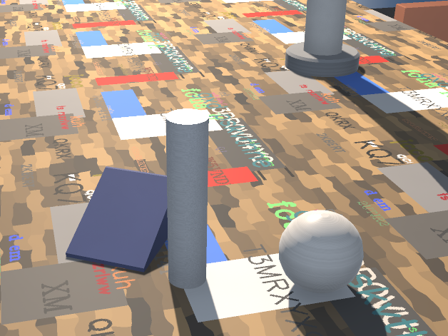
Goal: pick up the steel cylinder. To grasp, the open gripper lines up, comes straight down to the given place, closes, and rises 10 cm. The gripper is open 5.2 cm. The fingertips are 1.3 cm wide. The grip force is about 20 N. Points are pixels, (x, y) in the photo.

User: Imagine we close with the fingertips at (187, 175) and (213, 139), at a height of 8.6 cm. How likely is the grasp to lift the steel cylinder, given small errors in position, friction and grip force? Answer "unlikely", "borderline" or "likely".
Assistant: likely
